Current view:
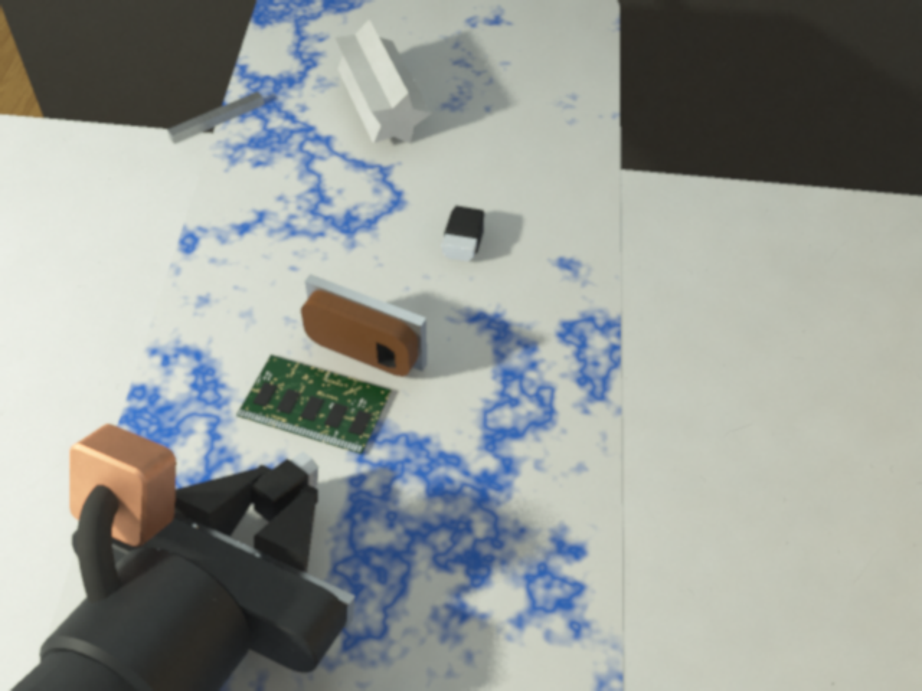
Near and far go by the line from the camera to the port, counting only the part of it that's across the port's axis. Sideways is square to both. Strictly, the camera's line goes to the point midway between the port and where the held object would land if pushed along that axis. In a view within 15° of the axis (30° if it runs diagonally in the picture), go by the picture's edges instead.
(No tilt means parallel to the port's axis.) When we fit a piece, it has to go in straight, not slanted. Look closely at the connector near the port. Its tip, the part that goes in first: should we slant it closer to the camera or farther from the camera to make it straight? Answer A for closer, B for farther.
A
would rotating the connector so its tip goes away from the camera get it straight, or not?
no
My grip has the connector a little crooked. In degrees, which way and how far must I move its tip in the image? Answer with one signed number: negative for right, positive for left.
17°
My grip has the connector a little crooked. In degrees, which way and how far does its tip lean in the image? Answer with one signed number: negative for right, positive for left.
-17°
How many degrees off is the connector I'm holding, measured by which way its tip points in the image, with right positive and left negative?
17°
